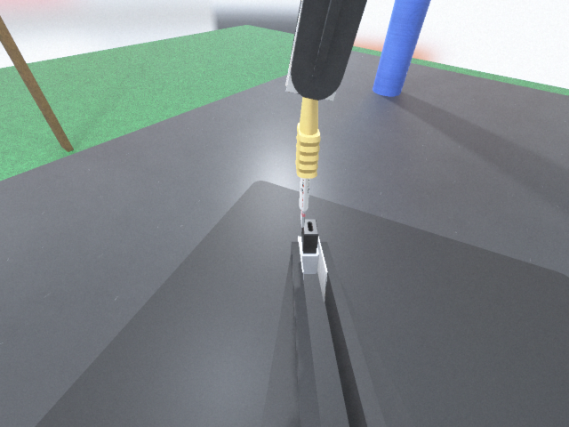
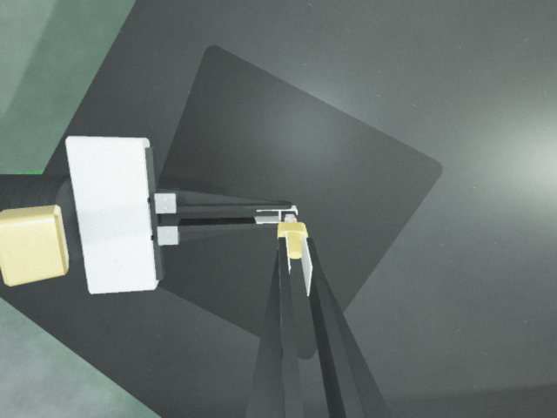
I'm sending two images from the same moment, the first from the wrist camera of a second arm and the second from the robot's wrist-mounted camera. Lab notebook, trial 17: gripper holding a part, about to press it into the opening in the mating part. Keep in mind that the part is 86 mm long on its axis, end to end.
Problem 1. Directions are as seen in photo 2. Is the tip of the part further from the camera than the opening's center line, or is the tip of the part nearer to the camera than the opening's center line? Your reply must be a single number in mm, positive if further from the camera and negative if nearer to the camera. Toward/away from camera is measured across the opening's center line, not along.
-4
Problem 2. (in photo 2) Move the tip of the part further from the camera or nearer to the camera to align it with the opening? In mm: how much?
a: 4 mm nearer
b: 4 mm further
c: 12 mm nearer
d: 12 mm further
b
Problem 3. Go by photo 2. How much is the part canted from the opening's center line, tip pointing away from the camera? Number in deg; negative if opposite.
1
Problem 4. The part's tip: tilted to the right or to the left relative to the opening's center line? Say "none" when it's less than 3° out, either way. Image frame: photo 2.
none
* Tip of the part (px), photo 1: (302, 224)
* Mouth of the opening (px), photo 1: (310, 226)
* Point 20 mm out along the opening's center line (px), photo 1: (312, 197)
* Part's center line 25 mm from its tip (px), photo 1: (304, 187)
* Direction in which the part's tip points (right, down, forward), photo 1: [0.00, 0.80, 0.60]
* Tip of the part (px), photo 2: (289, 214)
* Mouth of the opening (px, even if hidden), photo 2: (289, 219)
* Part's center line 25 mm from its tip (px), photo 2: (290, 223)
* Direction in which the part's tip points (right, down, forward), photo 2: [0.02, -0.24, 0.97]
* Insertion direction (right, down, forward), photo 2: [-0.02, -0.24, 0.97]
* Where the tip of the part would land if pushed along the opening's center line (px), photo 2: (289, 214)
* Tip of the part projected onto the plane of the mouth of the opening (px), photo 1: (302, 226)
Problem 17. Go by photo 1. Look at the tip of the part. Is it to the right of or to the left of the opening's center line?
Left
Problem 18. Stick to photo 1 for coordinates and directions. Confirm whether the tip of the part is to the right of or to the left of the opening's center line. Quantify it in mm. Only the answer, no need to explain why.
5 mm left
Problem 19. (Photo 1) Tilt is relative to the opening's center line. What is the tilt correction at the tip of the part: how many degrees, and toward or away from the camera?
2° toward the camera
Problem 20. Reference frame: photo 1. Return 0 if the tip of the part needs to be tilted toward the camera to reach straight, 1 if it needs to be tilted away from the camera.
0
